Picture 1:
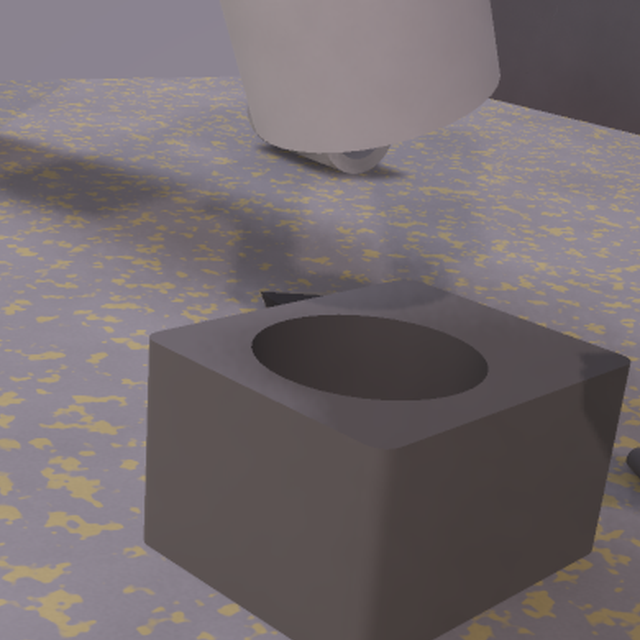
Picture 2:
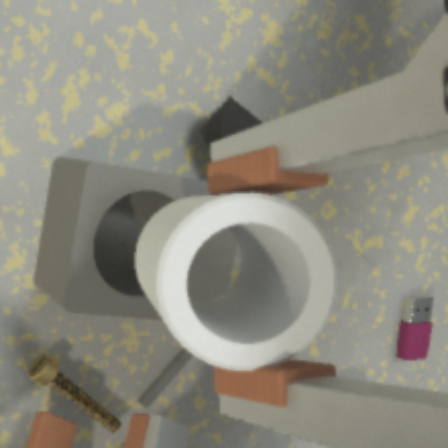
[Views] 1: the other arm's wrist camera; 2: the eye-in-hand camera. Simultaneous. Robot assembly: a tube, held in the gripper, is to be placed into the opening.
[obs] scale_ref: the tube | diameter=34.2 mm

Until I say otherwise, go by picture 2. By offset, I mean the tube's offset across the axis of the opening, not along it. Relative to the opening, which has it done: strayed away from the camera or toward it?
toward

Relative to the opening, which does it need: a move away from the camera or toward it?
away

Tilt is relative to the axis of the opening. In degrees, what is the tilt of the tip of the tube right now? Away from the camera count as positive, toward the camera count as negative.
+22°

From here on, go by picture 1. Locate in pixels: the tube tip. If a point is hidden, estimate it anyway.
(375, 95)

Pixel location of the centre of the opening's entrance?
(370, 354)

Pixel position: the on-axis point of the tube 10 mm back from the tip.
(360, 22)

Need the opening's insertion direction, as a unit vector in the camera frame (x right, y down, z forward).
[-0.10, 0.91, 0.41]

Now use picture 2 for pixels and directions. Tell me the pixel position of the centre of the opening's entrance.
(143, 244)

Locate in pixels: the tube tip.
(198, 259)

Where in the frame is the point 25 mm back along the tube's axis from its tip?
(217, 268)

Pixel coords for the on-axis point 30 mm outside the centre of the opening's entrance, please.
(189, 262)

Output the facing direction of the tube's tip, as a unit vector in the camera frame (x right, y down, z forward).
[0.04, -0.09, 0.99]

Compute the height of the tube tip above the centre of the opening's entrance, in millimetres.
37.4

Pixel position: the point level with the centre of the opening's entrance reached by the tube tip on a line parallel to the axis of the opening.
(138, 236)

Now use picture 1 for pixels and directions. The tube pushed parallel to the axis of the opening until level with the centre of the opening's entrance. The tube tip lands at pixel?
(349, 352)

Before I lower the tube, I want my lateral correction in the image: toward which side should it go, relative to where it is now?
The right.
